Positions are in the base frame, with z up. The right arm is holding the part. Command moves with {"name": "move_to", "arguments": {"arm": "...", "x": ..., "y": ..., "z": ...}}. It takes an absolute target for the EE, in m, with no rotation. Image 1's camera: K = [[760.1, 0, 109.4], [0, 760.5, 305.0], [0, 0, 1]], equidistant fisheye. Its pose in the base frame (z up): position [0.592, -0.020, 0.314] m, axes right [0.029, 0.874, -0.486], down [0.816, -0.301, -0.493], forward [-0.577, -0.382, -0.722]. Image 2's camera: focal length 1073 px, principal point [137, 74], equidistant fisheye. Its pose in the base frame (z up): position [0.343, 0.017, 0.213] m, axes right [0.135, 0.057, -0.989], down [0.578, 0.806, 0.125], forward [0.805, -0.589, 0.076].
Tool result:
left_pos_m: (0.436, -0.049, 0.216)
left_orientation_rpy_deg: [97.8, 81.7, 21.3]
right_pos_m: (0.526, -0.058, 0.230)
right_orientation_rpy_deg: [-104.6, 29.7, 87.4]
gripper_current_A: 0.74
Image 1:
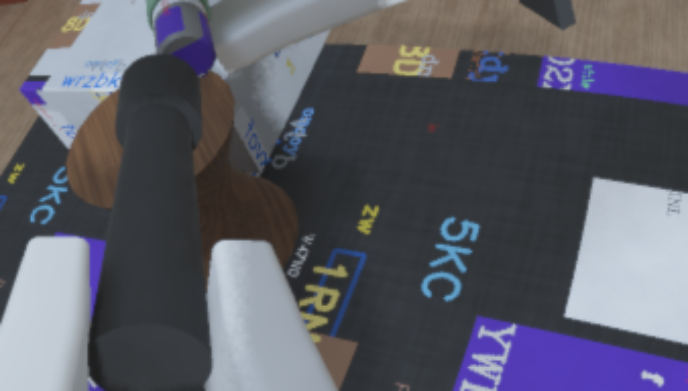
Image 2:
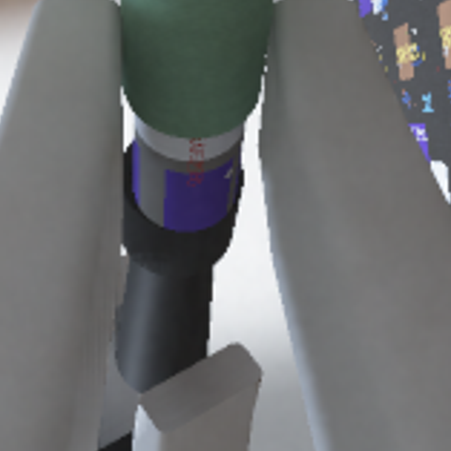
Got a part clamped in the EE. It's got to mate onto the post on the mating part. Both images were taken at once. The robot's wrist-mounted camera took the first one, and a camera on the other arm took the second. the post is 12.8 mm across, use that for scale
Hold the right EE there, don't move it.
{"name": "move_to", "arguments": {"arm": "right", "x": 0.526, "y": -0.058, "z": 0.230}}

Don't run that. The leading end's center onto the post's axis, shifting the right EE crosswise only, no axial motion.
{"name": "move_to", "arguments": {"arm": "right", "x": 0.526, "y": -0.051, "z": 0.230}}
